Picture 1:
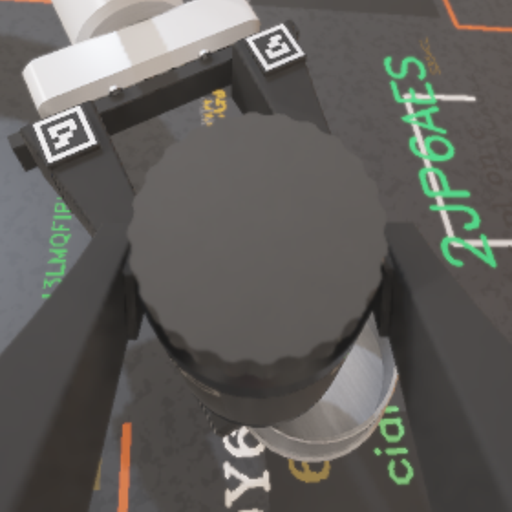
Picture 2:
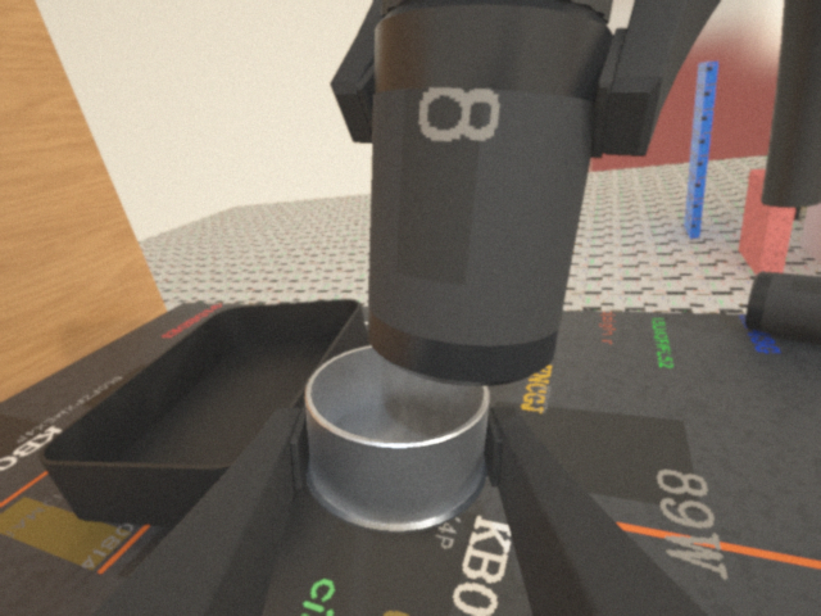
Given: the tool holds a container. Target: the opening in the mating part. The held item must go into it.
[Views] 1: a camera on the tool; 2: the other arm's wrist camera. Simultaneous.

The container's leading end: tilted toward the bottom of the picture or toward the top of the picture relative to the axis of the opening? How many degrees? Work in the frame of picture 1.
up, 3.4°
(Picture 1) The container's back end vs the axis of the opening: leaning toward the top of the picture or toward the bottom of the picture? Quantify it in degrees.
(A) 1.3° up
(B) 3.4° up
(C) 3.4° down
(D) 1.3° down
C
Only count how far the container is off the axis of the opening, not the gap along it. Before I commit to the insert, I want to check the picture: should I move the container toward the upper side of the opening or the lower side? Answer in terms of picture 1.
Move it toward the upper side in the picture.
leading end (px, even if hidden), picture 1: [259, 333]
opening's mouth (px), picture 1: [315, 345]
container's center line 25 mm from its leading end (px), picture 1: [259, 308]
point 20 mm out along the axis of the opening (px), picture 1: [321, 323]
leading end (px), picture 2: [458, 344]
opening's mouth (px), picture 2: [397, 384]
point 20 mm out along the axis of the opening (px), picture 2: [398, 312]
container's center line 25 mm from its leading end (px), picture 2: [469, 235]
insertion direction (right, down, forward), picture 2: [-0.02, 0.92, 0.38]
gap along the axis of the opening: 14.8 mm
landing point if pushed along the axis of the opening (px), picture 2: [454, 399]
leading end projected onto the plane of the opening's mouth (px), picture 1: [259, 349]
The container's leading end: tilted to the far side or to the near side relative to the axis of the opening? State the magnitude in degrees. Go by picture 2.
near side, 2.8°
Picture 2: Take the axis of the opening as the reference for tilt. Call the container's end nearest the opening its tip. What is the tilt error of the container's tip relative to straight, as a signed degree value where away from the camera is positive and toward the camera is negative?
-2.8°
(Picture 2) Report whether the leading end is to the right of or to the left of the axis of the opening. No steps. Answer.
right
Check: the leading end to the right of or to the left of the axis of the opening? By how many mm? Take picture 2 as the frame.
right, 14.2 mm
